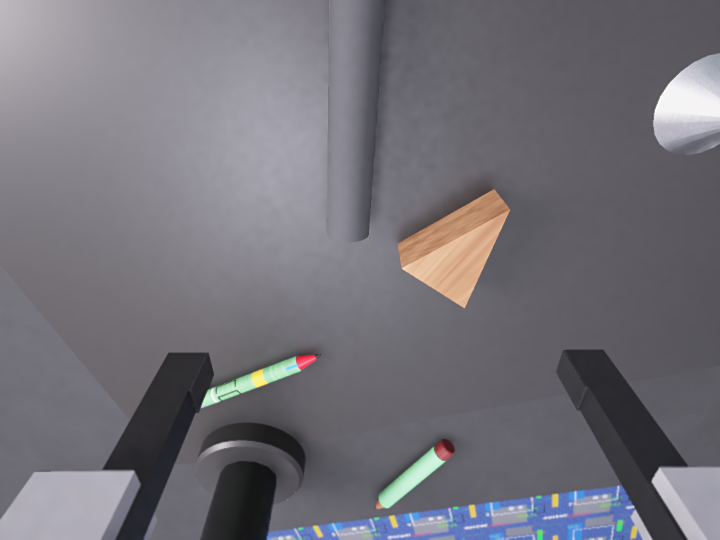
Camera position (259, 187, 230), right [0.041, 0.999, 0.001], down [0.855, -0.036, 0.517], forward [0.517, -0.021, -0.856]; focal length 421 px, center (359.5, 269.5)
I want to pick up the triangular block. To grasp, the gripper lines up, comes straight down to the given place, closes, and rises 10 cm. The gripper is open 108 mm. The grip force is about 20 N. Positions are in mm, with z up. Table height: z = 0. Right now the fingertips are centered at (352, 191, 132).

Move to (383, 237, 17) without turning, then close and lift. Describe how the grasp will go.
It's held firmly, and lifts cleanly.

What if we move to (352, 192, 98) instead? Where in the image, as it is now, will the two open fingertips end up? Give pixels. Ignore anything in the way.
(241, 299) and (525, 297)

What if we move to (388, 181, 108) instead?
(223, 387) and (489, 385)

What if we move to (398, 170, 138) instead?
(176, 472) and (477, 470)

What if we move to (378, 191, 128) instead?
(232, 409) and (538, 407)

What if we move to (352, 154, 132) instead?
(92, 367) and (436, 364)

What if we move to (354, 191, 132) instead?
(213, 368) and (557, 366)

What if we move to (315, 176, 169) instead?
(32, 357) and (591, 353)
